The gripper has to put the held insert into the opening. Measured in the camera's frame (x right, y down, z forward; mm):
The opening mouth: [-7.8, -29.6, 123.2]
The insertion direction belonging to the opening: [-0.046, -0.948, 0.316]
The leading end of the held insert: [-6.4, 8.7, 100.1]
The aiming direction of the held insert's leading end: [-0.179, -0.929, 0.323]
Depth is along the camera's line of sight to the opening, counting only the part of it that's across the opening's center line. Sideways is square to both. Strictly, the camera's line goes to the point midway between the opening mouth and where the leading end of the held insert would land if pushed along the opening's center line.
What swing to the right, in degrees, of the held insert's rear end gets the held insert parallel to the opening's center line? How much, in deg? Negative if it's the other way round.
-8
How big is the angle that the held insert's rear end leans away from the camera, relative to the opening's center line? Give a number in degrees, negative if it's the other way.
-1
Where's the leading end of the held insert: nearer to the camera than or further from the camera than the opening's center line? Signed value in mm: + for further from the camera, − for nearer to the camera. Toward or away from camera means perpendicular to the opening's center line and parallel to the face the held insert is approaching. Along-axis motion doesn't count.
-9.7
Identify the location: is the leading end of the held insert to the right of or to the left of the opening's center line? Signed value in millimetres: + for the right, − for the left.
-1.1
